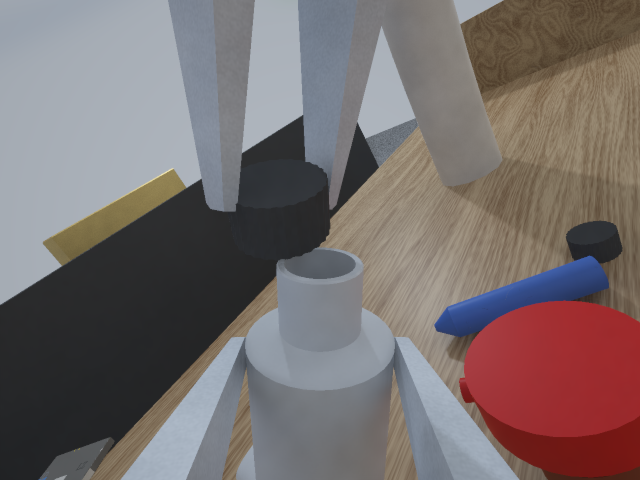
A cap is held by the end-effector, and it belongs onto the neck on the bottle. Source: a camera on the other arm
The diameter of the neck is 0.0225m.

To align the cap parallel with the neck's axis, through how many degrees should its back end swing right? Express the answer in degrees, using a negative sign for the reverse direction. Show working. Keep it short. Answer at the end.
Leading end at (282, 229)
10 mm back along its center line: (277, 199)
If it were straight, that would be at (280, 195)
The difference has a component of 2.8 px left
At about 3.72 px/mm, that's 2.8 / 3.72 = 0.8 mm
Its back end leans asin(0.8 / 10) = 5° that way, so its leading end points right
Answer: 5
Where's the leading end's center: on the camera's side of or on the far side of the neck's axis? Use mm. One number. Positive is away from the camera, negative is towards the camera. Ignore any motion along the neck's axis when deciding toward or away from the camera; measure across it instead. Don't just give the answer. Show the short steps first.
Leading end at (282, 229), neck at (319, 263)
Gap along the axis ≈ 5.0 mm
Pushed straight on, it lands at (282, 246)
Its miss has a component of 17.4 px away from the camera
Scale that way ≈ 1.42 px/mm
Offset = 17.4 / 1.42 = 12.3 mm
Answer: 12.3
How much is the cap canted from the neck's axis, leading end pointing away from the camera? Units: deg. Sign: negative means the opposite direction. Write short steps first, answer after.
If it were straight, the cap would be seen about 71° from end-on
It's seen about 56° from end-on
Its back end leans 71 - 56 = 15° towards the camera, so its leading end points away from the camera
Answer: 15
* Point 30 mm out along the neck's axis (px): (319, 144)
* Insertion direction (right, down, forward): [0.00, 0.94, 0.35]
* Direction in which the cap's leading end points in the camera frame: [0.06, 0.81, 0.59]
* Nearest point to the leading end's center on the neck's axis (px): (319, 245)
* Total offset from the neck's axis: 15.8 mm
